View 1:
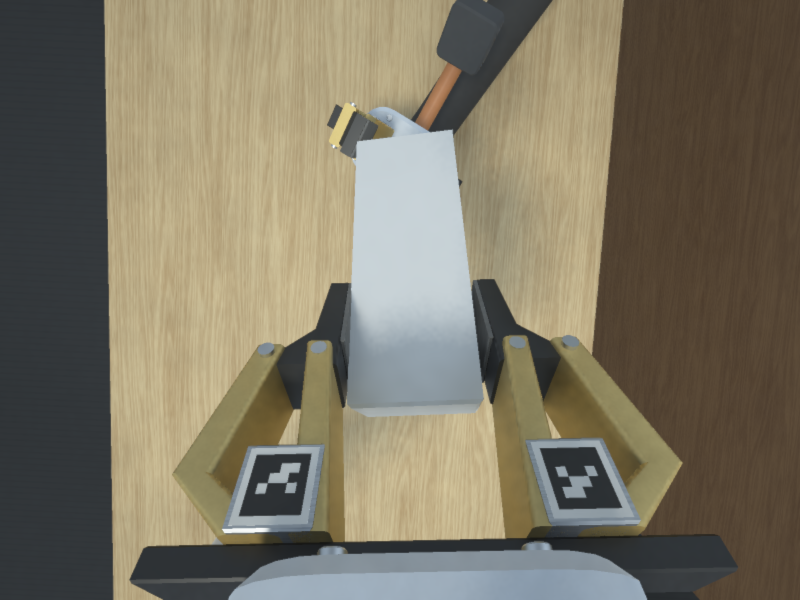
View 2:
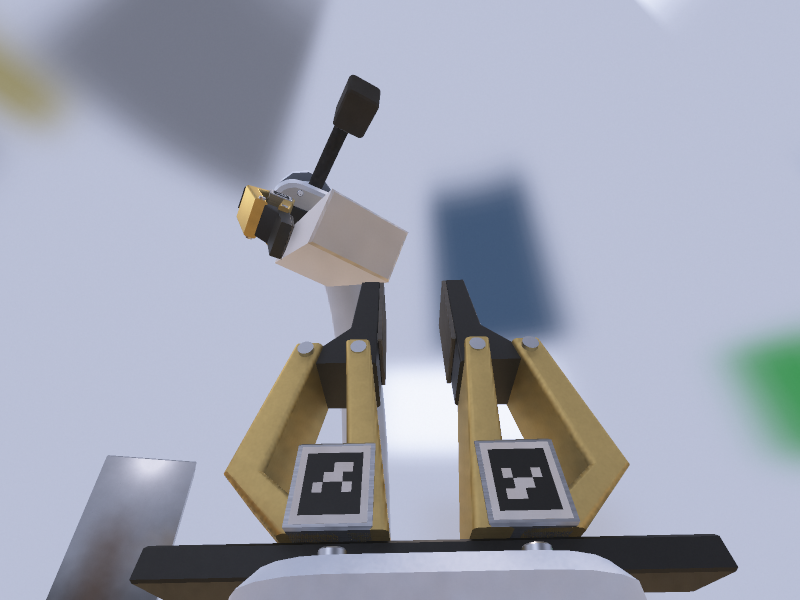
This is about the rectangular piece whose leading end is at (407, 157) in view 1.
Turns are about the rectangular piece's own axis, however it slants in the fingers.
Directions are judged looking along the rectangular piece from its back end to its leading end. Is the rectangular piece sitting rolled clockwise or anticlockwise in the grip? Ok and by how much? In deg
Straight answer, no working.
7 deg anticlockwise
